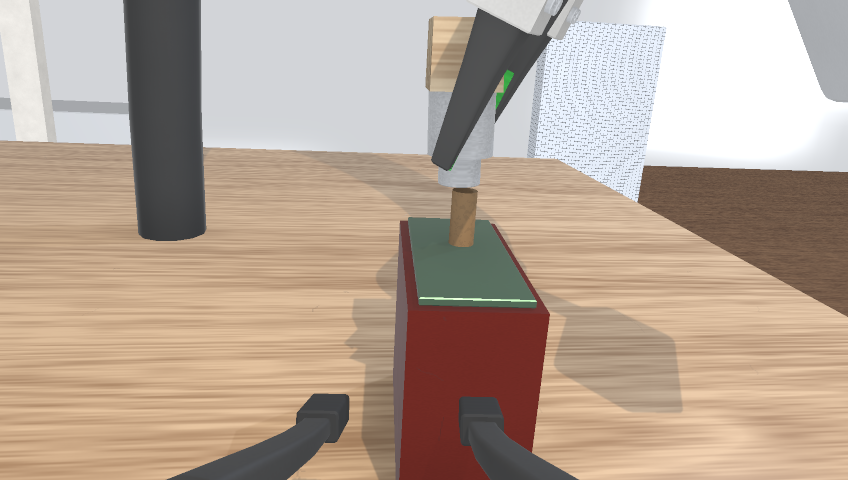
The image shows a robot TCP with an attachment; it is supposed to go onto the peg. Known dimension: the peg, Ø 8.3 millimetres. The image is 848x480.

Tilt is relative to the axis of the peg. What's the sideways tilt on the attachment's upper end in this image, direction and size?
Left, 2°
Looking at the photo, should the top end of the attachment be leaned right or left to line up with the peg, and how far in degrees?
Right, 2°
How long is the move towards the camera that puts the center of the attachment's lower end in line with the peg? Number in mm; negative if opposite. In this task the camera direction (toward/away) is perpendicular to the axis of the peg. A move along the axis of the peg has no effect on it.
1
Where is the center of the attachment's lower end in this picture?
(458, 183)
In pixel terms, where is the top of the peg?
(465, 190)
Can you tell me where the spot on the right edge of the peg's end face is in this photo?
(477, 191)
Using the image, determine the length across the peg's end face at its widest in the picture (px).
25 px
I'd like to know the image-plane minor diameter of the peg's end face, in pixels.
6 px
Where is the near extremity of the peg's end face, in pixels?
(464, 193)
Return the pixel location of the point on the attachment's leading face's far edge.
(459, 179)
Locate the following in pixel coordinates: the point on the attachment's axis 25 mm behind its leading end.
(461, 105)
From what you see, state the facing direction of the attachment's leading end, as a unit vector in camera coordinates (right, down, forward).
[-0.02, 0.95, 0.30]
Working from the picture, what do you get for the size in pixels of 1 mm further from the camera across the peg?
0.7
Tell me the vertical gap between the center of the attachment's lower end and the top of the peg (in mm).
2 mm
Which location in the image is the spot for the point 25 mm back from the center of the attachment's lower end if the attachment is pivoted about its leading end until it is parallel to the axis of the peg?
(464, 105)
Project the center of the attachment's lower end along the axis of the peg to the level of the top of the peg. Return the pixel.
(458, 189)
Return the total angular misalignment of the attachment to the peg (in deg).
2°
